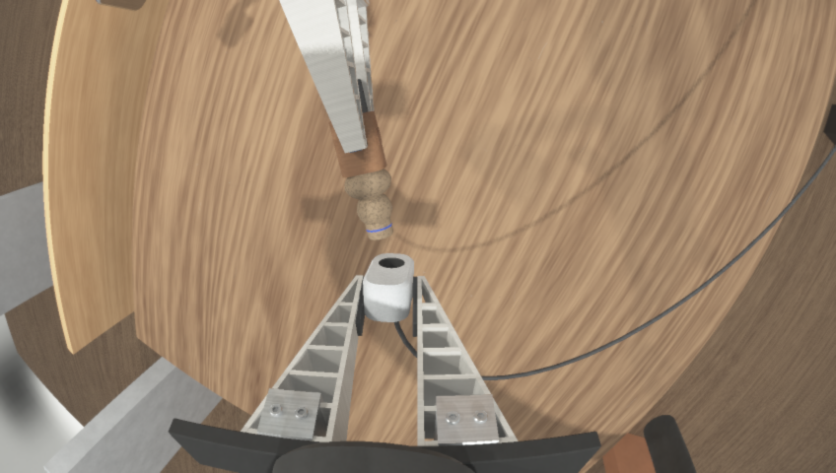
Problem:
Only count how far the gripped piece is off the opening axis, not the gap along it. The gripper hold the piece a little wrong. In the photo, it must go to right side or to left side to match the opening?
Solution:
Right side
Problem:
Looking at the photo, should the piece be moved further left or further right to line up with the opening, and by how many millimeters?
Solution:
Further right, 4.4 mm
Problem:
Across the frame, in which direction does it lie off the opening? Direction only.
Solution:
left
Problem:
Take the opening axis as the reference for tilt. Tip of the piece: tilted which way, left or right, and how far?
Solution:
13° to the right
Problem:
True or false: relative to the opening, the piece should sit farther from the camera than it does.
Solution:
False
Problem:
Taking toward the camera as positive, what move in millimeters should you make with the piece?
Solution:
5.1 mm
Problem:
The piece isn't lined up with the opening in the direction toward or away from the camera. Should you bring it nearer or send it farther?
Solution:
Nearer
